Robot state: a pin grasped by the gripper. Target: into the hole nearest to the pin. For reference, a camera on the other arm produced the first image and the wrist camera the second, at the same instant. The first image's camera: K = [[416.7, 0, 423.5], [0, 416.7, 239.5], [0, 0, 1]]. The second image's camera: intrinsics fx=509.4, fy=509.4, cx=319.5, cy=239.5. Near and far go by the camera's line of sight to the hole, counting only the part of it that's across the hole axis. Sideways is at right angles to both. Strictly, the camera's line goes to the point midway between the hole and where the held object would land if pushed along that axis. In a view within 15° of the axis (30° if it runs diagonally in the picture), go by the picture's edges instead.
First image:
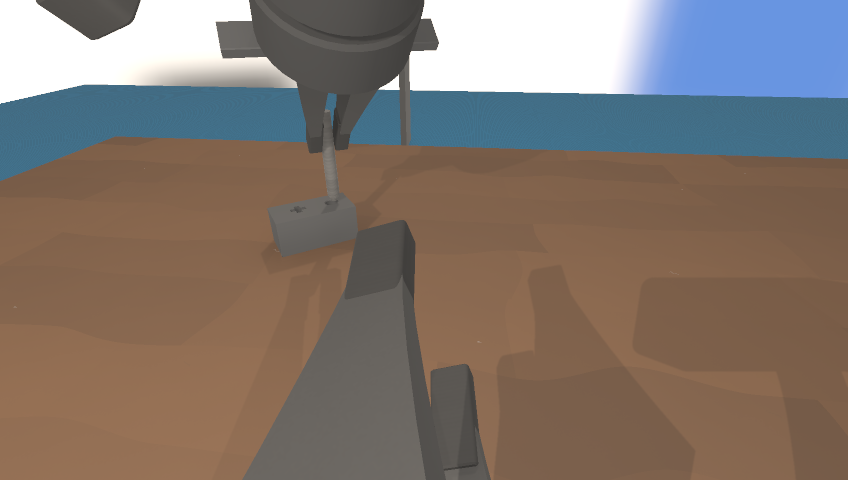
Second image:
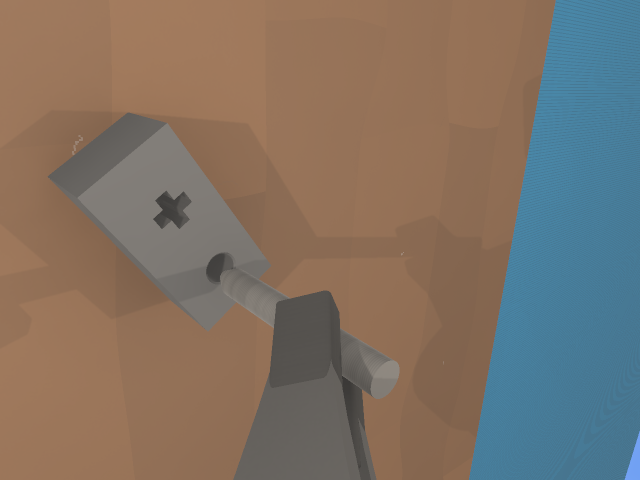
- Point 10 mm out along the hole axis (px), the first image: [329, 189]
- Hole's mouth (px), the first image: [331, 202]
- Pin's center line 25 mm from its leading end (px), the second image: [275, 308]
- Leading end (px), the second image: [225, 276]
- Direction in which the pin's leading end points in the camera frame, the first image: [0.00, 0.86, 0.50]
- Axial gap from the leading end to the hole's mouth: 1.6 mm
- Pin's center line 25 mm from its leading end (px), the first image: [330, 167]
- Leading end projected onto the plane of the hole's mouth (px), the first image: [334, 201]
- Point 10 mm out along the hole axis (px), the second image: [239, 279]

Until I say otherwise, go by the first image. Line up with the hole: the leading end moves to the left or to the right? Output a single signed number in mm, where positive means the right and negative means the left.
-2.3

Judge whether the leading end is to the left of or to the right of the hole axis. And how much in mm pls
Right, 2.3 mm
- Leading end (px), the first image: [334, 199]
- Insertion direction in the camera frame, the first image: [0.00, 0.86, 0.50]
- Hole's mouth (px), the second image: [221, 268]
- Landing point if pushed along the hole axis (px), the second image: [223, 274]
